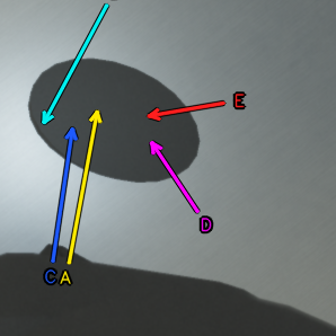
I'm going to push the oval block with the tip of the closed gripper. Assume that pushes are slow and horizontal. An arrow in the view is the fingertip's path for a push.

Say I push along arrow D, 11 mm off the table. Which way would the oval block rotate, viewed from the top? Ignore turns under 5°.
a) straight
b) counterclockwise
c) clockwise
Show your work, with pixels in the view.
The push goes from [197, 211] to [152, 143].
In the view, it goes mostly up.
The center of mass is at [108, 122].
The push's line passes right of the center of mass.
Pushing up, right of the center of mass, turns it counterclockwise.
Answer: b
